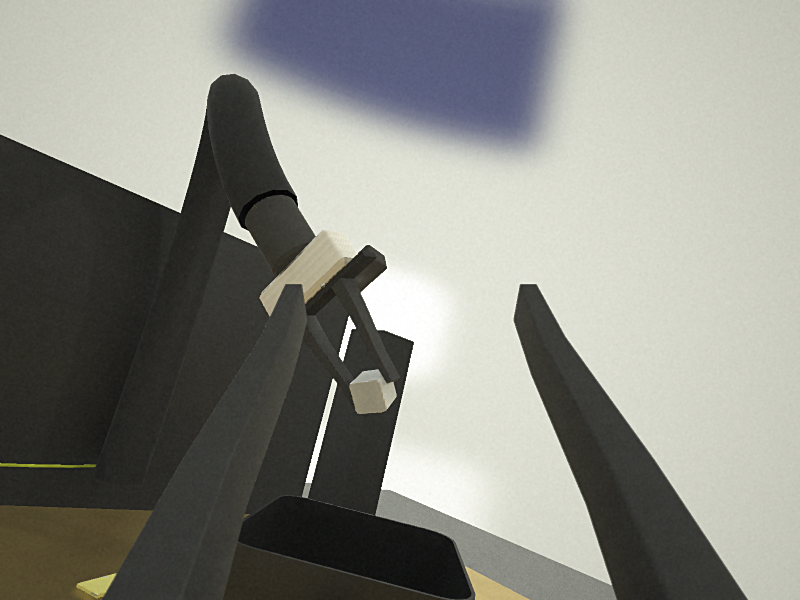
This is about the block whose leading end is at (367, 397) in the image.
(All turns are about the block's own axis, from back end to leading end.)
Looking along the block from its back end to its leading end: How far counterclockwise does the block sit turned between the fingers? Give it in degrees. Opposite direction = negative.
28
